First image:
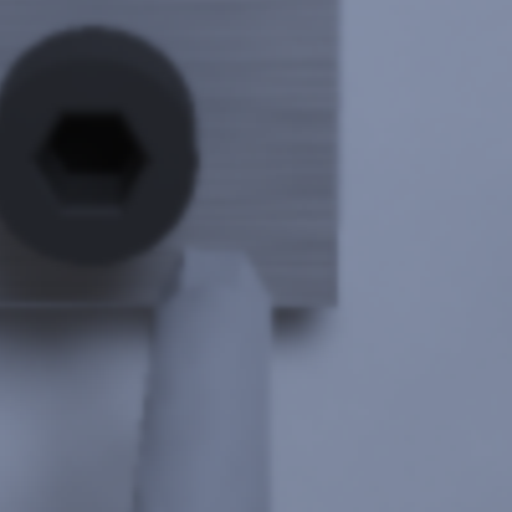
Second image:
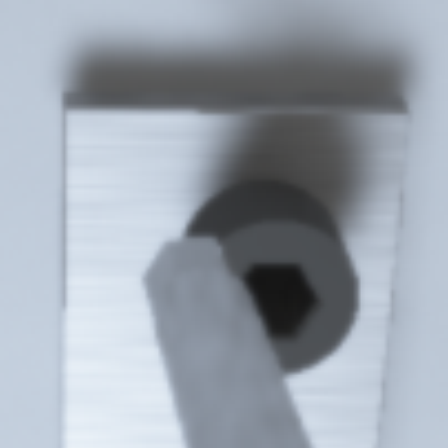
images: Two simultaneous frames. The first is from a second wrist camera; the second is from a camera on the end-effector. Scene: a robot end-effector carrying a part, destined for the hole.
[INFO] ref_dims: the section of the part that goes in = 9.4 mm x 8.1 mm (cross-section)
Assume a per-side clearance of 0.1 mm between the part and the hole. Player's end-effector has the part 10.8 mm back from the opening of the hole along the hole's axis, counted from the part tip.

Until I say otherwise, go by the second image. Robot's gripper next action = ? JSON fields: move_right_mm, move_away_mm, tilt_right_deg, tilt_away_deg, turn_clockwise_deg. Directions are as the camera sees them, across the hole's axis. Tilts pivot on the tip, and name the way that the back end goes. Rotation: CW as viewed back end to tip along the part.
{"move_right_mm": 7.7, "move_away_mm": 10.6, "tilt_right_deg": -3, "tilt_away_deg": 2, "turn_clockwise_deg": 0}
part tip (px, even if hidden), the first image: (213, 293)
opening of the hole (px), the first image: (90, 163)
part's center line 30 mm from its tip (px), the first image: (205, 448)
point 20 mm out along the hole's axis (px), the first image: (84, 234)
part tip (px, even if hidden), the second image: (188, 274)
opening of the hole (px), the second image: (274, 301)
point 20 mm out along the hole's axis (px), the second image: (301, 389)
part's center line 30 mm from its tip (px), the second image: (235, 410)
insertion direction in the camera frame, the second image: [0.00, -0.37, 0.93]
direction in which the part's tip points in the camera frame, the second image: [-0.04, -0.33, 0.94]
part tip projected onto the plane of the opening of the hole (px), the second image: (180, 232)
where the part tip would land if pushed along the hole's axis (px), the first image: (210, 252)
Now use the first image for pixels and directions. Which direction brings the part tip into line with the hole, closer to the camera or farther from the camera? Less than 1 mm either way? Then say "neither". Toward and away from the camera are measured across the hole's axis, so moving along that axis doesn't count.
closer
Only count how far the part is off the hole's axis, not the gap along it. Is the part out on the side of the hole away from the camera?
Yes
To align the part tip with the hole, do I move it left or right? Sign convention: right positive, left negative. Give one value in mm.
-10.3
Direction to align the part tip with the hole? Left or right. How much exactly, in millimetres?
left, 10.3 mm
